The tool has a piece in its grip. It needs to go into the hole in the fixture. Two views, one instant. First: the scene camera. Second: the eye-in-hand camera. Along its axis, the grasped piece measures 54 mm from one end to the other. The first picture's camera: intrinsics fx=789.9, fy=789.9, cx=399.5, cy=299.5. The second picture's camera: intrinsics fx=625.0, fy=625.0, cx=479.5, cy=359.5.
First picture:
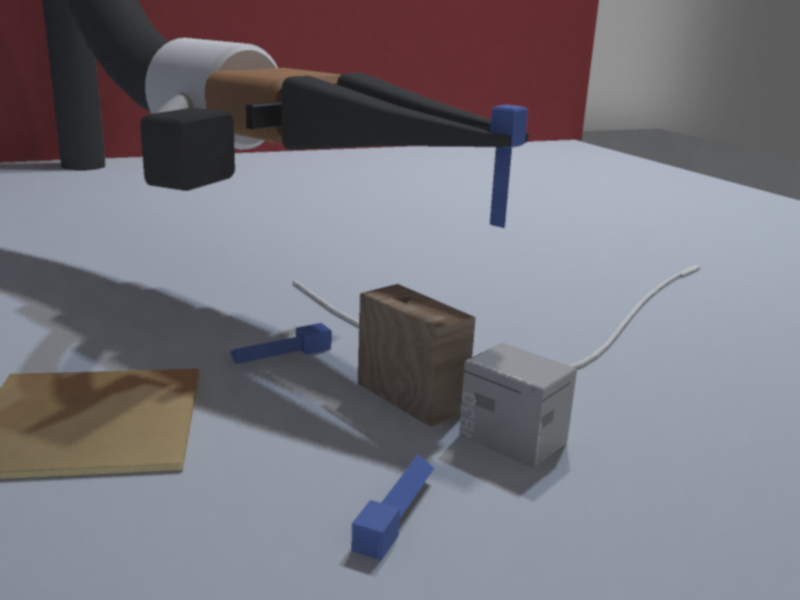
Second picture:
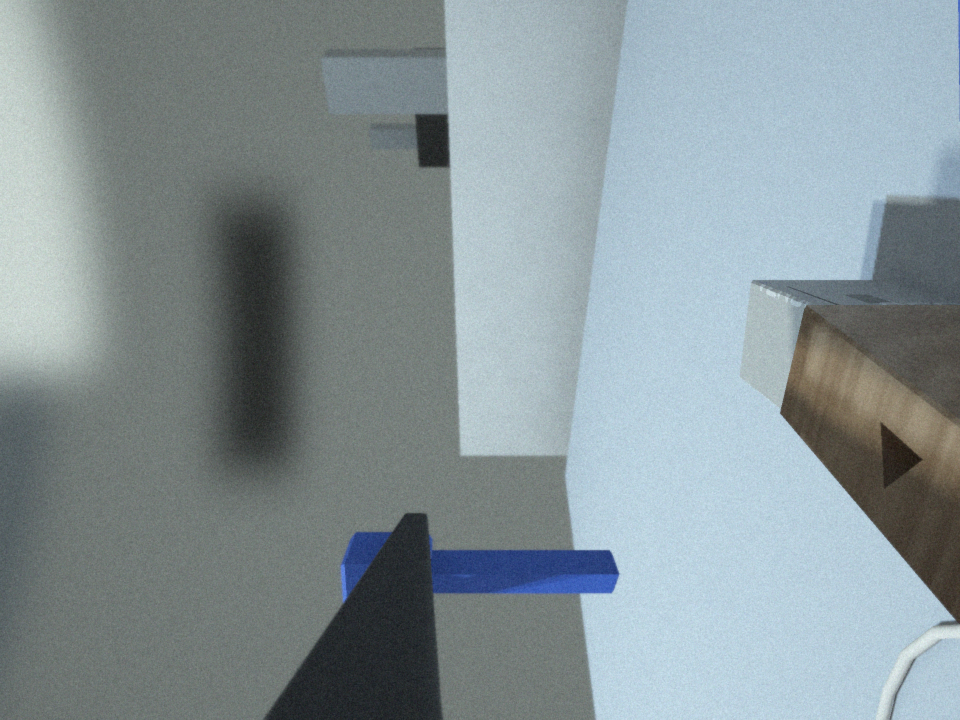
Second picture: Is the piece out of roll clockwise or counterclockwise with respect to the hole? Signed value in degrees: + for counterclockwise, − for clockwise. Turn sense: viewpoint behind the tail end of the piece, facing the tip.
10
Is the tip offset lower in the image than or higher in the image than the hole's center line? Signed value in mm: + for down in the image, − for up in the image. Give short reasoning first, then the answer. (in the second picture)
Tip at (615,572), hole at (894,456)
Gap along the axis ≈ 33.2 mm
Pushed straight in, it lands at (782,572)
Its miss has a component of 114.3 px down in the image
Scale that way ≈ 6.07 px/mm
Offset = 114.3 / 6.07 = 18.8 mm
Answer: 18.8
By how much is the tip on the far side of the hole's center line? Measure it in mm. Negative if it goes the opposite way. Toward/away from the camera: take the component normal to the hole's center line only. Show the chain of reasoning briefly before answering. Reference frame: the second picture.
The second picture: tip at (615,572), hole at (894,456)
The first picture: tip at (499,226), hole at (403,299)
Let g be the gap along the axis, d the offset away from the second picture's camera, and s the offset downward in the second picture
s ≈ 18.8 mm
In the second picture it looks 48.6 mm out along the axis: 0.84 g + 0.54 d - 0.06 s = 48.6
In the first picture it looks 42.4 mm across the axis (right is positive): 0.99 d + 0.14 s = 42.4
Solving: g = 33.4 mm, d = 40.2 mm
Answer: 40.2
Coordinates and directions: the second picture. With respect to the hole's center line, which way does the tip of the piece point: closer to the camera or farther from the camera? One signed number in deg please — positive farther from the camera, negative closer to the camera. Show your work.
If it were straight, the piece would be seen about 79° from end-on
It's seen about 78° from end-on
Its tail end leans 79 - 78 = 1° closer to the camera, so its tip points farther from the camera
Answer: 1
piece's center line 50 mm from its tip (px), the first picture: (509,115)
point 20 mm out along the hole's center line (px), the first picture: (405,257)
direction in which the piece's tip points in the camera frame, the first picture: [-0.04, 0.94, 0.35]
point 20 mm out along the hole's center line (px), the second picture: (756,456)
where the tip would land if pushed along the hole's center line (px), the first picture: (493,294)
